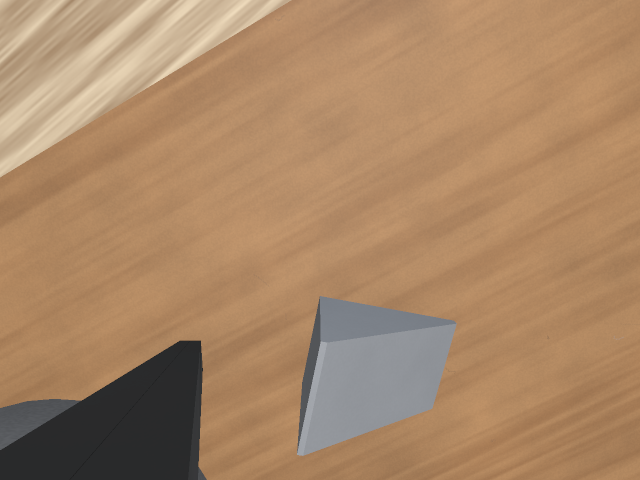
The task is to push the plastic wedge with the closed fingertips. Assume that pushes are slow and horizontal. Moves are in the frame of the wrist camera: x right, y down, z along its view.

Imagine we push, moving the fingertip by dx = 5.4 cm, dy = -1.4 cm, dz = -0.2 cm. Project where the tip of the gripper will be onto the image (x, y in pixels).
[332, 318]

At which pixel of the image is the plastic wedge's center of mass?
[362, 365]

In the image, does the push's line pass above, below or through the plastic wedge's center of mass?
Above it

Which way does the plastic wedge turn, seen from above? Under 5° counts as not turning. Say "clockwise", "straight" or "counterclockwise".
clockwise
